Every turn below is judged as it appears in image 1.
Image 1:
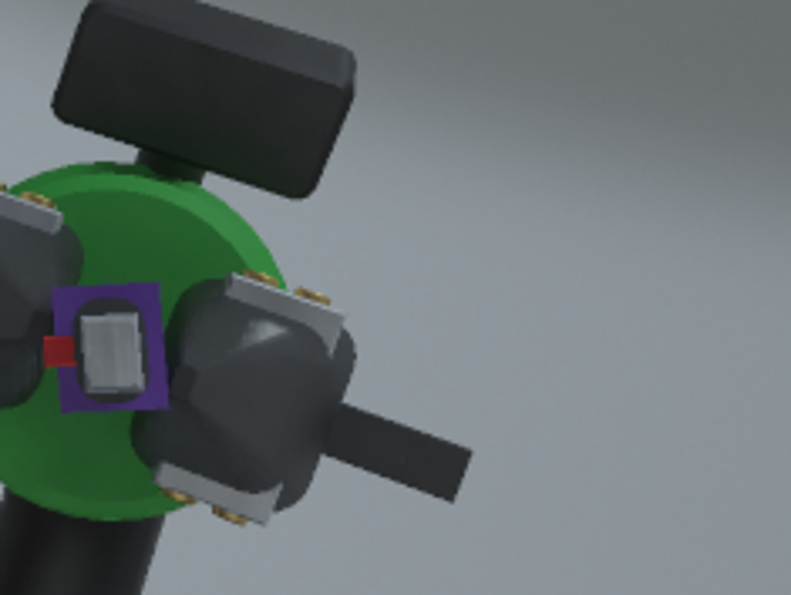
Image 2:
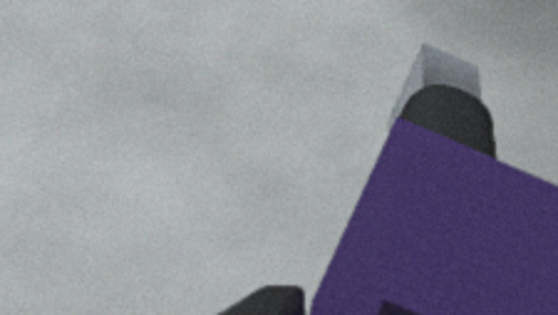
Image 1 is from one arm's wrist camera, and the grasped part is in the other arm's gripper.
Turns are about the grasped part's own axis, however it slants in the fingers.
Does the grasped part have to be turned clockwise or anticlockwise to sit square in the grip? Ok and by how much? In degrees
clockwise, 24°
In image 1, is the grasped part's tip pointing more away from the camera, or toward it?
toward
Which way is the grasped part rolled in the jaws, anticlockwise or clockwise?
anticlockwise
